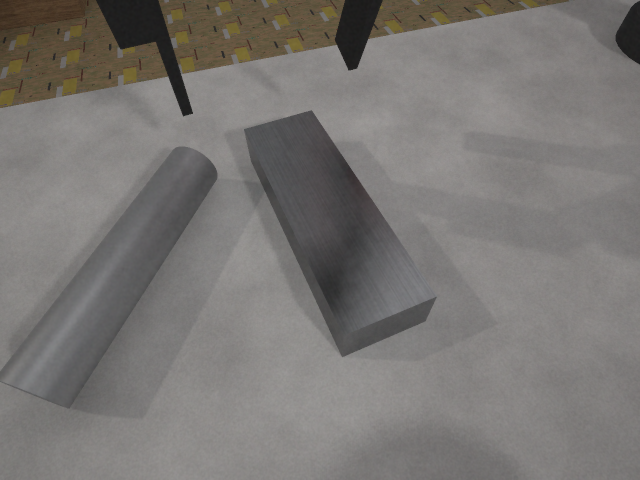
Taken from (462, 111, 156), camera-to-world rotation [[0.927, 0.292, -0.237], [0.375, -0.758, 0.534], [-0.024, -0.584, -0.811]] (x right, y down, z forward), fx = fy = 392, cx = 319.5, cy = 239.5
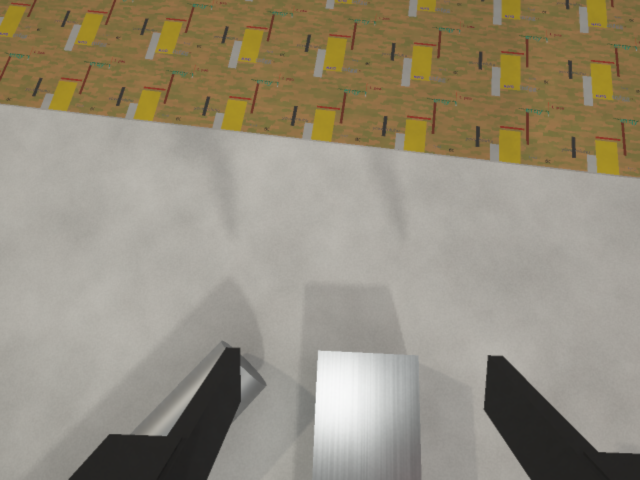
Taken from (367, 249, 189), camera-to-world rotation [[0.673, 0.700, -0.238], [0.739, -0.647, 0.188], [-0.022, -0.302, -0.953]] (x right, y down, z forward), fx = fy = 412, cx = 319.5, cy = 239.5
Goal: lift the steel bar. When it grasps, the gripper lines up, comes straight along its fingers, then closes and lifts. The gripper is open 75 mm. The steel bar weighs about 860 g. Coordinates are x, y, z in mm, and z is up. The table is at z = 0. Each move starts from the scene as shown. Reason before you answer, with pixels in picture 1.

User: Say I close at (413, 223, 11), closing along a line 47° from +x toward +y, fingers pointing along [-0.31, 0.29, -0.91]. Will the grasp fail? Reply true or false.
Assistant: Open fingertips: (246, 236) and (387, 183)
Their height above the table: 11 mm
Way in: clear.
The fingers overlap it by 17 mm from their tips.
Width at the pads: 39 mm
Once gripped, the pads press on it head-on.
Weight: about 860 g
Center of mass: (324, 214)
The pads can hold that.
Answer: false

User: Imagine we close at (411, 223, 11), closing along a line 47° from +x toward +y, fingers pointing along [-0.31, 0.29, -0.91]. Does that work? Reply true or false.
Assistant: Open fingertips: (242, 234) and (384, 182)
Their height above the table: 11 mm
Way in: clear.
The fingers overlap it by 16 mm from their tips.
Width at the pads: 39 mm
Once gripped, the pads press on it head-on.
Weight: about 860 g
Center of mass: (324, 214)
The pads can hold that.
Answer: true

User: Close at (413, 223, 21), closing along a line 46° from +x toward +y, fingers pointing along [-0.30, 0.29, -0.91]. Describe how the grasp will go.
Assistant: Open fingertips: (242, 221) and (390, 170)
Their height above the table: 21 mm
Way in: clear.
The fingers overlap it by 6 mm from their tips.
Width at the pads: 38 mm
Once gripped, the pads press on it head-on.
Weight: about 860 g
Center of mass: (324, 214)
The pads can hold that.
Answer: It's held firmly, and lifts cleanly.

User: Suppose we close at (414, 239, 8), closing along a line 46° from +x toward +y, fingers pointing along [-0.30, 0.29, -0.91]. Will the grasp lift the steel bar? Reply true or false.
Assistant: Open fingertips: (265, 215) and (398, 169)
Their height above the table: 8 mm
Way in: clear.
The fingers overlap it by 21 mm from their tips.
Width at the pads: 39 mm
Once gripped, the pads press on it head-on.
Weight: about 860 g
Center of mass: (324, 214)
The pads can hold that.
Answer: true

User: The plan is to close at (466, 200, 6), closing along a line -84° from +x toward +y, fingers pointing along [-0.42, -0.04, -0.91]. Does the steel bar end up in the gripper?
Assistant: Open fingertips: (400, 375) and (425, 223)
Their height above the table: 6 mm
Way in: clear.
The fingers overlap it by 18 mm from their tips.
They meet a corner or a slope.
That's too steep for friction to hold.
Answer: No
